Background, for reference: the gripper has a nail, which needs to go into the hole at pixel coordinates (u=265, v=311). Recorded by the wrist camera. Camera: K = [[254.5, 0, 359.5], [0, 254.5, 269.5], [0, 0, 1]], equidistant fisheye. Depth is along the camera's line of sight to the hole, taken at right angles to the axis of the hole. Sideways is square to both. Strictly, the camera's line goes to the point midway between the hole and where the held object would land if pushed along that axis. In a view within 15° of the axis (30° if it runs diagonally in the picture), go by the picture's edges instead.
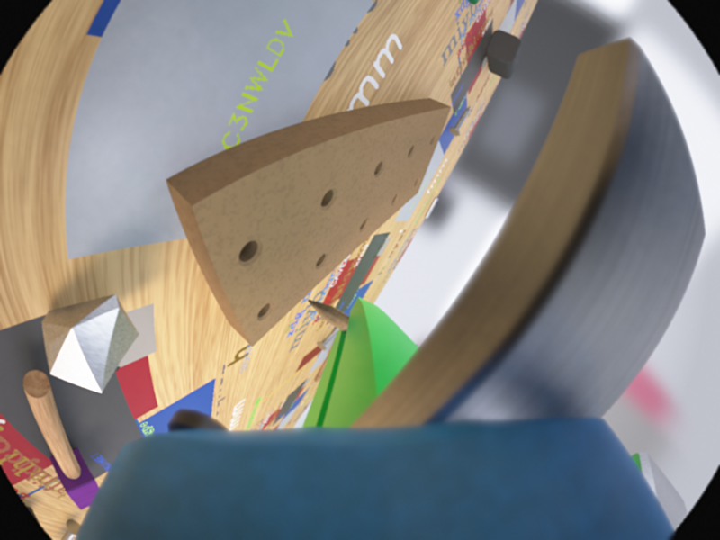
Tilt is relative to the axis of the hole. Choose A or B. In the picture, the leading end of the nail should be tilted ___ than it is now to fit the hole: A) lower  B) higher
B
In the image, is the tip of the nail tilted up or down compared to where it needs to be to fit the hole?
down
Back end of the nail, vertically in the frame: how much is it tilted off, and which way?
5°, up
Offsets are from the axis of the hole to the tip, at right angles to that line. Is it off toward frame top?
Yes
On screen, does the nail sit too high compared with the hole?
Yes
